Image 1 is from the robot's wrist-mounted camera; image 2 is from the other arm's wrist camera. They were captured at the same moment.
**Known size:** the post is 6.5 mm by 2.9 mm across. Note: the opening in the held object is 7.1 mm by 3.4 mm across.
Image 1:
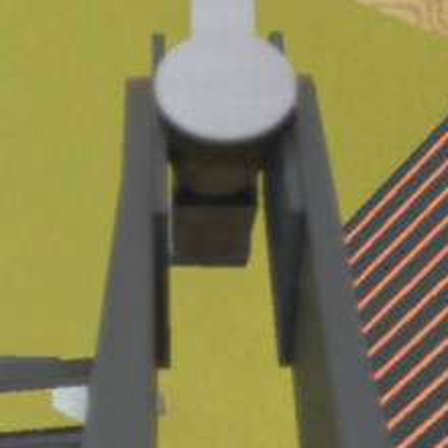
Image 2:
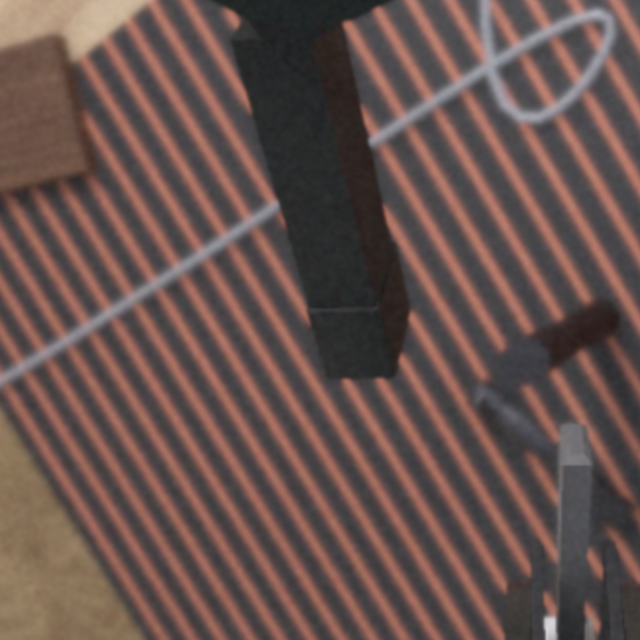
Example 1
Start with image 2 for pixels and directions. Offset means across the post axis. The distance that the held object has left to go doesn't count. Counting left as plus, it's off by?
20.3 mm

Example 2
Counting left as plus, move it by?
-20.3 mm

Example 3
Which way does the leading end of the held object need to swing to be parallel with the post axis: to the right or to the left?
Left

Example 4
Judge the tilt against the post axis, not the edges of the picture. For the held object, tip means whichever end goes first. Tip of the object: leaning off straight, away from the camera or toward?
Away

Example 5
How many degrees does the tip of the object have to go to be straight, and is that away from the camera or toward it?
7.5°, toward the camera

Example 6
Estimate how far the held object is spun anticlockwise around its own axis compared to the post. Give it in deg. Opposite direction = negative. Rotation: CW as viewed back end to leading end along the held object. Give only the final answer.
-6.6

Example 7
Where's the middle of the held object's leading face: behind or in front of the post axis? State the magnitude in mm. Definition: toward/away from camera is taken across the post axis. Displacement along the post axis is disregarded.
11.3 mm behind

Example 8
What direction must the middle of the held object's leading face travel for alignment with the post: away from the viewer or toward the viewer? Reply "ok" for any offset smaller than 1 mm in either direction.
Toward
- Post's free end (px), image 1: [141, 406]
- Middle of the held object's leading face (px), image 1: [207, 240]
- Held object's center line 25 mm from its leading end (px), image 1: [212, 199]
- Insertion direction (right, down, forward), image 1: [-0.13, 0.29, 0.95]
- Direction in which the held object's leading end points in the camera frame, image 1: [0.01, 0.39, 0.92]
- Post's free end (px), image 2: [575, 438]
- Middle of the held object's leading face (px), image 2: [369, 345]
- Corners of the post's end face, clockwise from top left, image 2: [567, 423], [581, 423], [584, 454], [569, 454]
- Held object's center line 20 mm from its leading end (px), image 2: [326, 178]
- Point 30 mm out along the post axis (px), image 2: [584, 150]
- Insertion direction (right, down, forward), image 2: [0.00, 0.79, 0.61]
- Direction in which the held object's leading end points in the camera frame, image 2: [0.11, 0.70, 0.71]
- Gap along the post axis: 4.4 mm
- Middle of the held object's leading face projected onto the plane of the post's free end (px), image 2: [373, 380]
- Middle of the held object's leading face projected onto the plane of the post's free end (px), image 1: [202, 243]

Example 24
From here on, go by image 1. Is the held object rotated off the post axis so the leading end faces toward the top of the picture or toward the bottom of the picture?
Down

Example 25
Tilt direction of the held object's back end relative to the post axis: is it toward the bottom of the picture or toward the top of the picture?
Up
